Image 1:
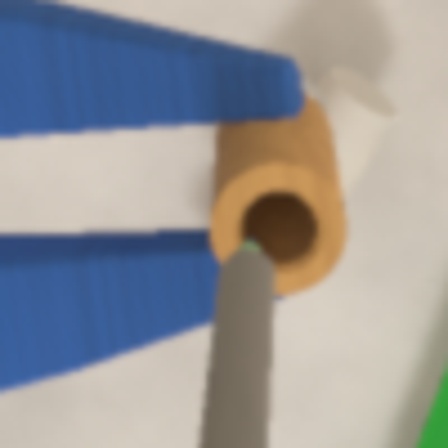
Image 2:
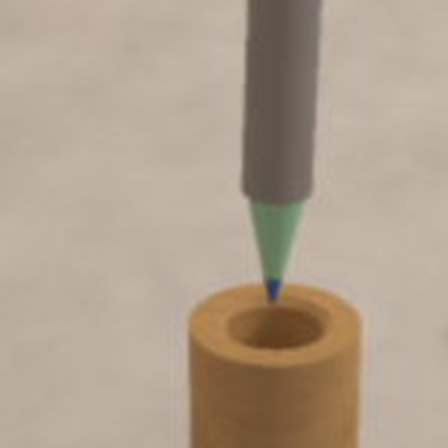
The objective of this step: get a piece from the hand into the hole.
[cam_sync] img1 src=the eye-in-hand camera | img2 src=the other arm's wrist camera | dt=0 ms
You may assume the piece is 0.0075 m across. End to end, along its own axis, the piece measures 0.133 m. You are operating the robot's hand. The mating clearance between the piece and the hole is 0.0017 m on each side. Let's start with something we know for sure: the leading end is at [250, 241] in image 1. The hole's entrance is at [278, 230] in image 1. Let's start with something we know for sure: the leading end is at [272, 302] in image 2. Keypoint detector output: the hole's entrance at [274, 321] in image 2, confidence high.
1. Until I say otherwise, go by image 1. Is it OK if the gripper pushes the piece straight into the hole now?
Not yet. Move the piece 4.0 mm to the right. Then push it straight in.
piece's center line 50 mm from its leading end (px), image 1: [237, 399]
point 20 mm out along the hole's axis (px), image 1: [281, 279]
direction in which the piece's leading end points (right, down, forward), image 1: [0.03, -0.19, 0.98]
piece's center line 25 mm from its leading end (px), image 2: [281, 79]
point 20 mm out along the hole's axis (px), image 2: [276, 149]
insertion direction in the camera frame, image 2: [0.00, 0.97, 0.22]
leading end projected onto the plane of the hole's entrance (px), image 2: [271, 339]
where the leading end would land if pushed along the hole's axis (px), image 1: [250, 231]
